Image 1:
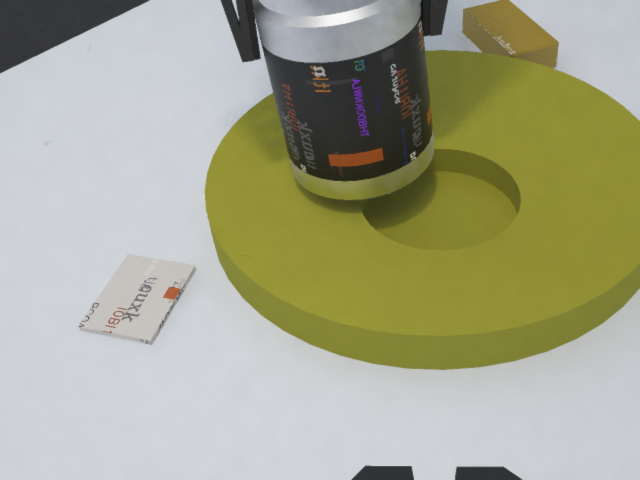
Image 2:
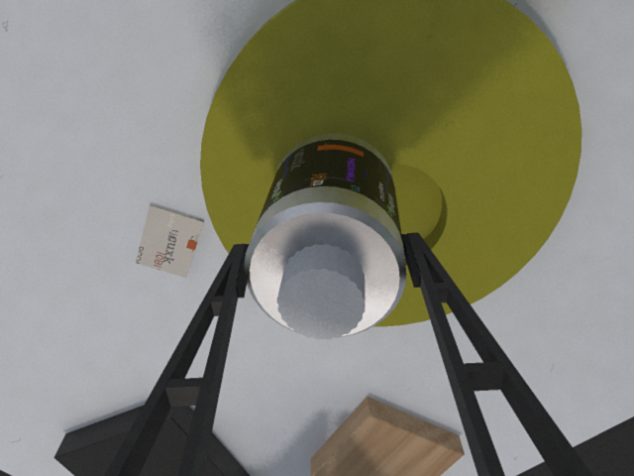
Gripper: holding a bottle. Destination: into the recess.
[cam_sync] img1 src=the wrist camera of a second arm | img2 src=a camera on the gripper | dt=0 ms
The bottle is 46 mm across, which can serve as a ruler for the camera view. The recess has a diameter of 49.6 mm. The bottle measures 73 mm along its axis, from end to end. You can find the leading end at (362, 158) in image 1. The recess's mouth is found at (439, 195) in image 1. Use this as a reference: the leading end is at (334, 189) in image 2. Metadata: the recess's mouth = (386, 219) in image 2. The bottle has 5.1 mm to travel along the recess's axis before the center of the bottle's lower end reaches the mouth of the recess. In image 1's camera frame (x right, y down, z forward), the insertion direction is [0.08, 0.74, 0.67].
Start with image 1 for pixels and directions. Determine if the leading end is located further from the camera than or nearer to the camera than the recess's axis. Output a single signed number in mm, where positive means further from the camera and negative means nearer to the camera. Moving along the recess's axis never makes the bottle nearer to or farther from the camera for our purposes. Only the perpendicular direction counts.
14
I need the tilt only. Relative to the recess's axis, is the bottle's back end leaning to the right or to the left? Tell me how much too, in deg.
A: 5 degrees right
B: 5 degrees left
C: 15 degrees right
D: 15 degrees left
B
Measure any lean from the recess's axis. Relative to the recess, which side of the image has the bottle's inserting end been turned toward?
Right
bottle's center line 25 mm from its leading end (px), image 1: (351, 92)
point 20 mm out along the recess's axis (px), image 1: (440, 143)
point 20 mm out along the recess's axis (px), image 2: (393, 245)
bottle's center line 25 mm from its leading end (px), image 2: (330, 219)
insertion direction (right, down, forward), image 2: [0.00, -0.50, 0.87]
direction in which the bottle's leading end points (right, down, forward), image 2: [0.09, -0.48, 0.87]
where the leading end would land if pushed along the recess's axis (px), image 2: (333, 183)
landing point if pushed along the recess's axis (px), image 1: (363, 171)
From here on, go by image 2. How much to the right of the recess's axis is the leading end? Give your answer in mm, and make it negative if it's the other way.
-18
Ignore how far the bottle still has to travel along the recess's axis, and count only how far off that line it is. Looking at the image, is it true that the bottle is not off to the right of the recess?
Yes
